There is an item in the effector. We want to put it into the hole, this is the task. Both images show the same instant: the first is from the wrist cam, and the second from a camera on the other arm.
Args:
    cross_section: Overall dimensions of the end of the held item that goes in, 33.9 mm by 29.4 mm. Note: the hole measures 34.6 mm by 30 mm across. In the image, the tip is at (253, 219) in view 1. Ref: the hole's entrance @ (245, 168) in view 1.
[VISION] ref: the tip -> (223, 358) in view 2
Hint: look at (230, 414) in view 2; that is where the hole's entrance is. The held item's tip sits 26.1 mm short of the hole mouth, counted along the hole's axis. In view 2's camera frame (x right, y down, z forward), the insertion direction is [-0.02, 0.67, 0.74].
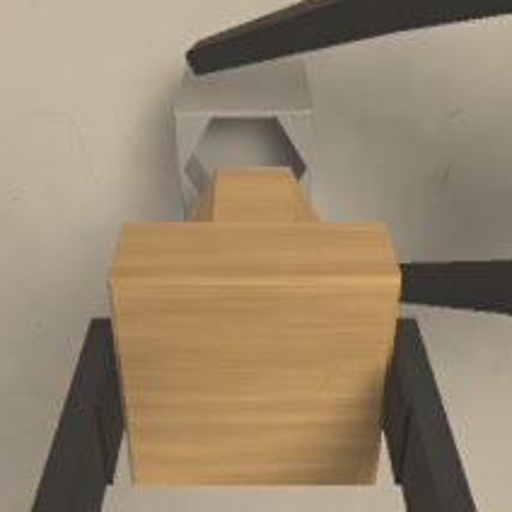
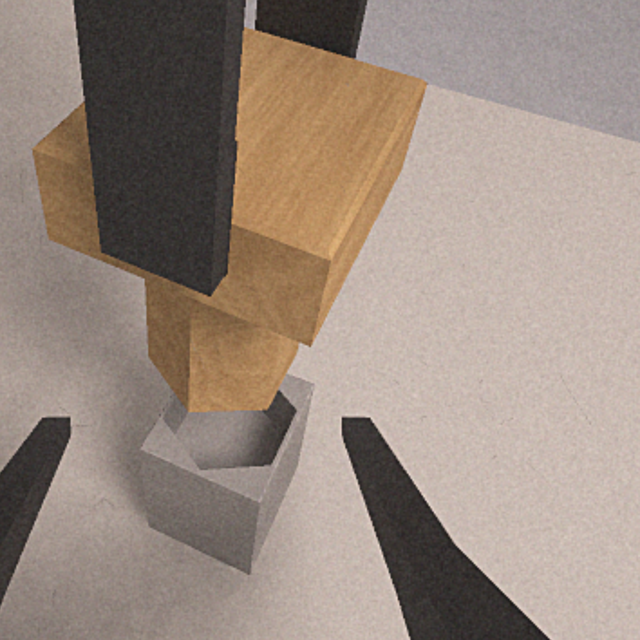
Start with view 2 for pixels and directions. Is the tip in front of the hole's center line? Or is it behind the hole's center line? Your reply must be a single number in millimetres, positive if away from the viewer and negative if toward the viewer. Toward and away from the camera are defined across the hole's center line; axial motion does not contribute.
-1.5
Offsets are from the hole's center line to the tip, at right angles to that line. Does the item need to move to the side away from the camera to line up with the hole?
Yes
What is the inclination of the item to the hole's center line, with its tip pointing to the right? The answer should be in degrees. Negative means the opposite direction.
-1.4
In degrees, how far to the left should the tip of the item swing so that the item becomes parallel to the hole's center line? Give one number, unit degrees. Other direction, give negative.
-1.4
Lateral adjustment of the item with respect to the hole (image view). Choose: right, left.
Right
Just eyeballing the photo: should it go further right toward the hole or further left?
It should go further right.
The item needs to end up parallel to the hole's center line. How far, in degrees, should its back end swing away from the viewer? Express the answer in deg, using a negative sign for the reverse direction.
+0.6
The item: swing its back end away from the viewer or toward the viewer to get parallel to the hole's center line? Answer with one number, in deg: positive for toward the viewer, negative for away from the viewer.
-0.6
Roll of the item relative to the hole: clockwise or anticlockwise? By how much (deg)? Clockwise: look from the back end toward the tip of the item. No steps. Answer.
0.9° clockwise
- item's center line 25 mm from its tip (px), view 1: (253, 270)
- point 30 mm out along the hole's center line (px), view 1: (244, 220)
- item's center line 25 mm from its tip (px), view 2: (229, 286)
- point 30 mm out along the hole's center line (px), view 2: (234, 343)
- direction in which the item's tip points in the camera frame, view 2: [-0.04, 0.66, 0.75]
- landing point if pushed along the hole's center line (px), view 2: (220, 418)
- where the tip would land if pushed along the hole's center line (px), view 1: (253, 174)
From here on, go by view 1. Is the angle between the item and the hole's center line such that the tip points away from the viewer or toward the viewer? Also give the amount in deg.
1.5° away
